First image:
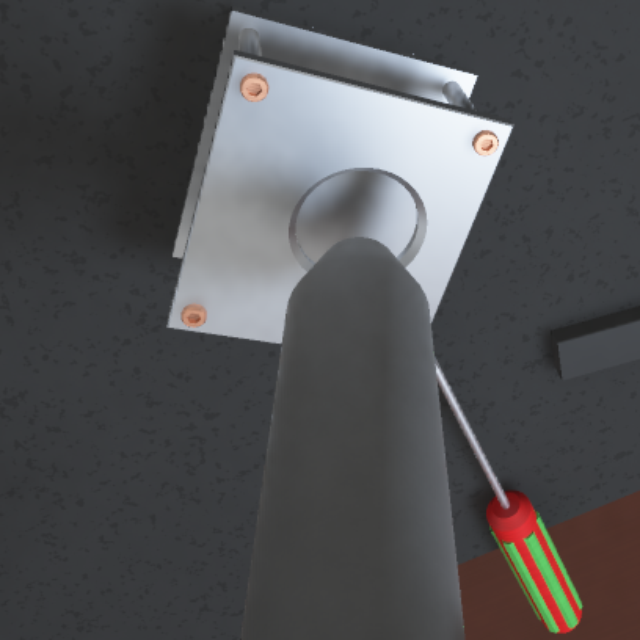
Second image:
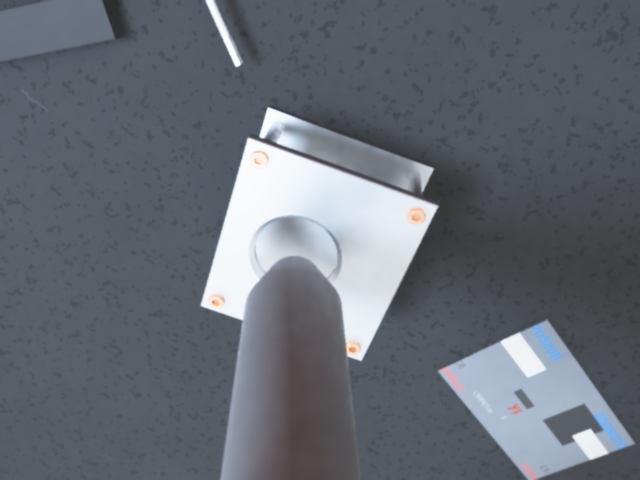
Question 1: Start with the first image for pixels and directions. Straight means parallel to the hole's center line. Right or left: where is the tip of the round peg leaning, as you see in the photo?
right
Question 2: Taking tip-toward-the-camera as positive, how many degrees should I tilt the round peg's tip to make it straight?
2 degrees
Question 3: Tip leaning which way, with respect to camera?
Away from the camera.
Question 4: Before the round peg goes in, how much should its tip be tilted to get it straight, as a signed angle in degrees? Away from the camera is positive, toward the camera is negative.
-2°
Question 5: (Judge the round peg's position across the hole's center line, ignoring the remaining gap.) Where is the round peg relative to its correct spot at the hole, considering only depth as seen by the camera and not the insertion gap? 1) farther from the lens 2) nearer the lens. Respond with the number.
1
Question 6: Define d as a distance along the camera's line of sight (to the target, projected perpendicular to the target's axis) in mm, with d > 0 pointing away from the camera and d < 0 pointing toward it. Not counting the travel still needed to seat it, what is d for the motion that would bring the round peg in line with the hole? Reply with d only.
-0.7
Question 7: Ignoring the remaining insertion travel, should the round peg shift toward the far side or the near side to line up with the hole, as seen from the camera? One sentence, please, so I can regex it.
It should shift toward the near side.
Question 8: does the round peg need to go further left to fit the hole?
no
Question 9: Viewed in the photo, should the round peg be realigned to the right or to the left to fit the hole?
Right
